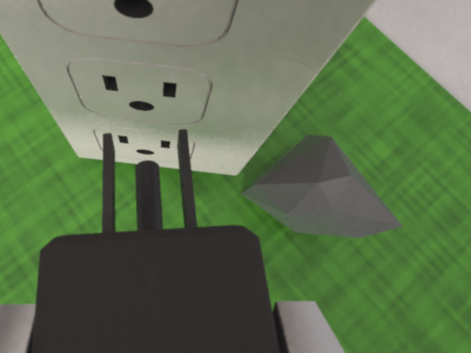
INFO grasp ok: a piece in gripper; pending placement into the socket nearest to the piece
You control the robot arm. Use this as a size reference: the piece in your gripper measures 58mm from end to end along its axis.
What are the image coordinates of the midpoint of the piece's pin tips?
[146, 151]
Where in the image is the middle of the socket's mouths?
[140, 96]
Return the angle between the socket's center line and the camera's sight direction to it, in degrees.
67°
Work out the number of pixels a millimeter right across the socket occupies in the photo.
4.5
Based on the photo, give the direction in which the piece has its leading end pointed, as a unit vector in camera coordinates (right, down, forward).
[-0.06, -0.86, 0.51]
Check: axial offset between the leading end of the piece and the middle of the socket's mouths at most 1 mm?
no
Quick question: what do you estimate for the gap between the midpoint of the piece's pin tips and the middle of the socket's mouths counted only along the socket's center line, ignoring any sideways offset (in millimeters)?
15.8 mm
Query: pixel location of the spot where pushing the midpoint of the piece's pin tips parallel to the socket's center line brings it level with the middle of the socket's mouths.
[156, 74]
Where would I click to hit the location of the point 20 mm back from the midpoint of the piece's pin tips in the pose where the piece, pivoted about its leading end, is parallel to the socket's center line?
[131, 265]
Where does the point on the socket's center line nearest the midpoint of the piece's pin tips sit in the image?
[130, 164]
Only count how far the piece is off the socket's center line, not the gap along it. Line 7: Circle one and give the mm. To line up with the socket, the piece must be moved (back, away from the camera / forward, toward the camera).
Back, away from the camera, 12.1 mm
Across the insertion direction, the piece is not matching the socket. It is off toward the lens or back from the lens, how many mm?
Toward the lens, 12.1 mm.
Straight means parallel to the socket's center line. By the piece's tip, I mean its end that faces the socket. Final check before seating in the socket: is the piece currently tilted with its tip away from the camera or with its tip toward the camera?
It is tilted with its tip 11° away from the camera.
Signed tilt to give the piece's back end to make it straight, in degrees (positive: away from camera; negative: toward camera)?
+11°
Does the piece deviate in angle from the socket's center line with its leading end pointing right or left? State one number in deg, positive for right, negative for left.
-9
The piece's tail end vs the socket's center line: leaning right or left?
right
